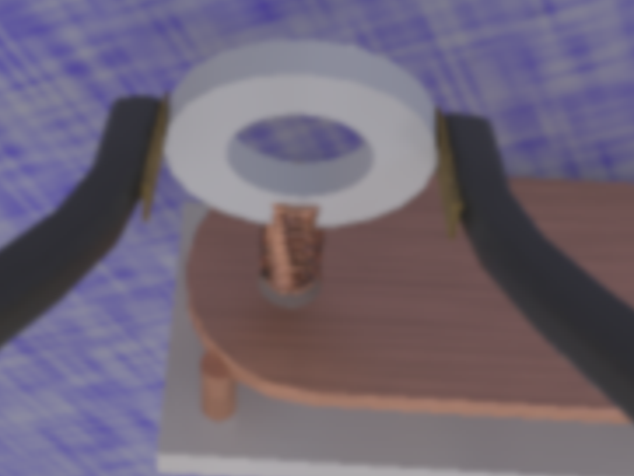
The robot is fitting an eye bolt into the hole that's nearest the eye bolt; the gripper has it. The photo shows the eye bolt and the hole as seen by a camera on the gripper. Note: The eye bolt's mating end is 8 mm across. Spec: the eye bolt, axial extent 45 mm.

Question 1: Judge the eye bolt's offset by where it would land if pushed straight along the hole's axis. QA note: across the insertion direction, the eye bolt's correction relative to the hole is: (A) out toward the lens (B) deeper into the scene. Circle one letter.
B
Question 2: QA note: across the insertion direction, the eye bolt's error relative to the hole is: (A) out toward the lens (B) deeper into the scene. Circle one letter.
A
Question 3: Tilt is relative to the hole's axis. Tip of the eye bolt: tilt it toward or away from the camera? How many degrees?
Toward, 6°
